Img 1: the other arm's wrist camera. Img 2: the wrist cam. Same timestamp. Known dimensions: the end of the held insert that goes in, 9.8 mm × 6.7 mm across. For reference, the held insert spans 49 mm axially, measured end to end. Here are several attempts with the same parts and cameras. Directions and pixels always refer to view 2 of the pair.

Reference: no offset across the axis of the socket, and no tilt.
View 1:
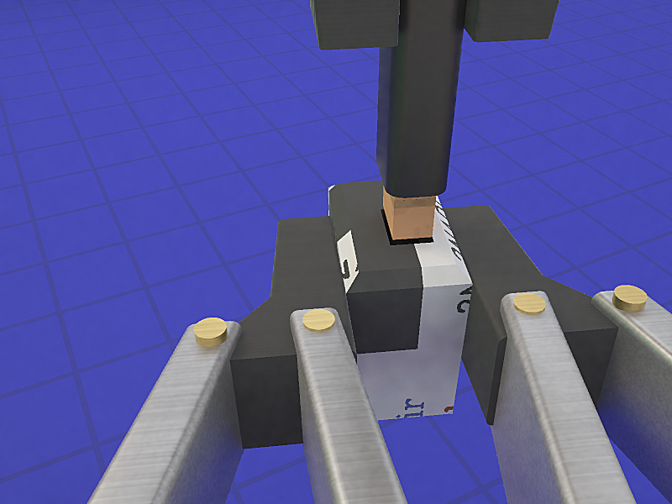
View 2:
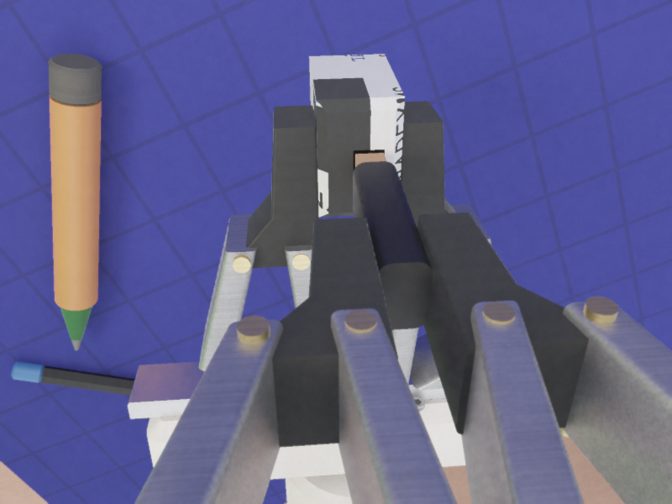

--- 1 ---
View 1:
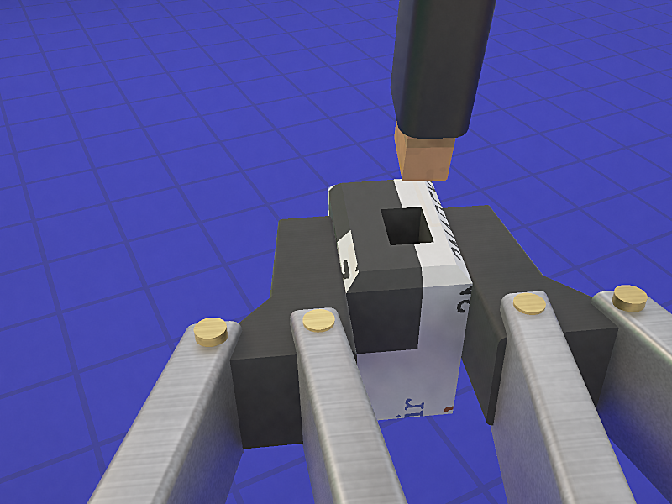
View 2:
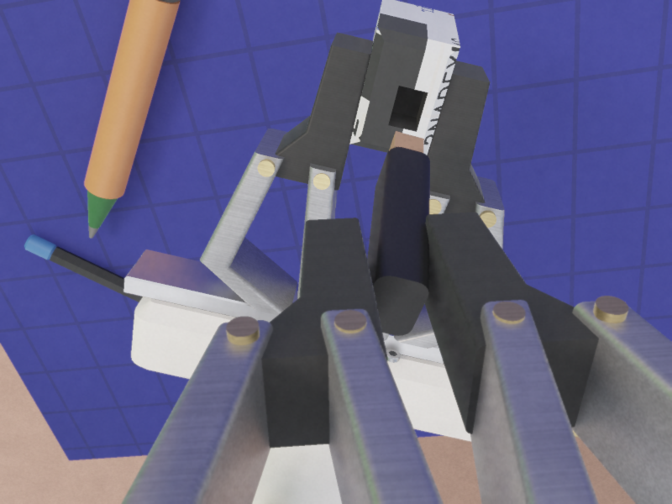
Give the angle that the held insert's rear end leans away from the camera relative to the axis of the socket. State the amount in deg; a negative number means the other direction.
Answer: 10

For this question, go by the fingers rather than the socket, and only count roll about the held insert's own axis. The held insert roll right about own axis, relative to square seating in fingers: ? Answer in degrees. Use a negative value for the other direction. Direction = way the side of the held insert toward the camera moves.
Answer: 13

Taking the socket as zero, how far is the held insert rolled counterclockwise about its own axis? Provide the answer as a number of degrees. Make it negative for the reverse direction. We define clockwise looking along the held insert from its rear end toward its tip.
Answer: -2

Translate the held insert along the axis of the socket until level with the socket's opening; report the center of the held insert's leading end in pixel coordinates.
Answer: (404, 126)

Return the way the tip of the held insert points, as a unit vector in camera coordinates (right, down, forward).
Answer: [0.11, -0.67, 0.73]

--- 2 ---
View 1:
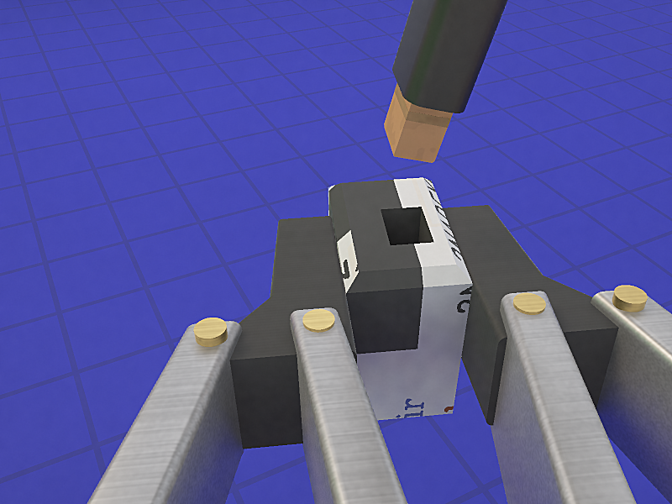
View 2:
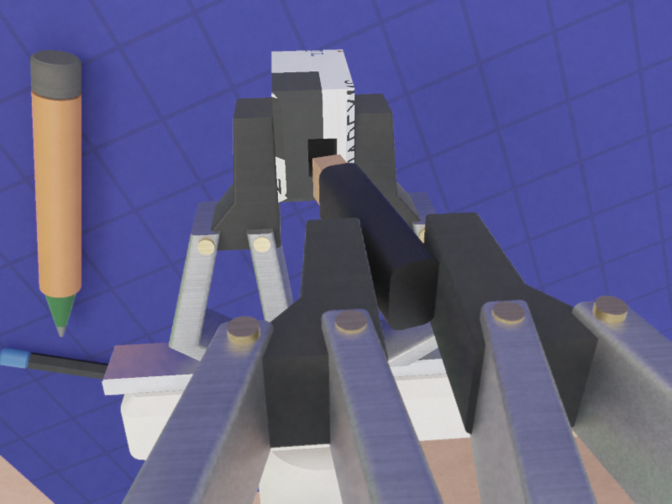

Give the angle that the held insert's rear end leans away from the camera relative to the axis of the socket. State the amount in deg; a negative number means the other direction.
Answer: 2

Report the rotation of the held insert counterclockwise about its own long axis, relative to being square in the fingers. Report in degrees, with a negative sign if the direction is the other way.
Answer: 0

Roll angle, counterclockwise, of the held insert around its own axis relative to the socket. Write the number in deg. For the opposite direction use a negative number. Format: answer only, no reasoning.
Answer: 0

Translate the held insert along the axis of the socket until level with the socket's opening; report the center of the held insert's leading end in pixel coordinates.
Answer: (322, 149)

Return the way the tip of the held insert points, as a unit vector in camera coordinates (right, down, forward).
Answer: [-0.33, -0.52, 0.79]
